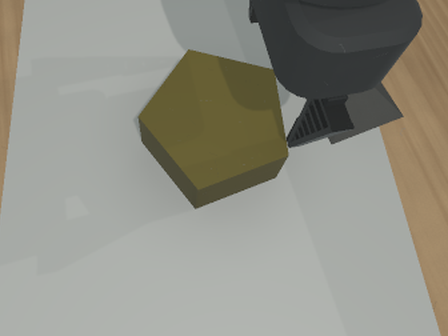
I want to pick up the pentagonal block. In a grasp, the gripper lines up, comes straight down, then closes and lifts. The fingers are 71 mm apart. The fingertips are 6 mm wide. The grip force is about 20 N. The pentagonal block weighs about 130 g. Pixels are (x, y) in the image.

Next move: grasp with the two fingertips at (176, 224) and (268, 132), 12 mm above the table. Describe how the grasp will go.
A finger hits the pentagonal block on the way in.
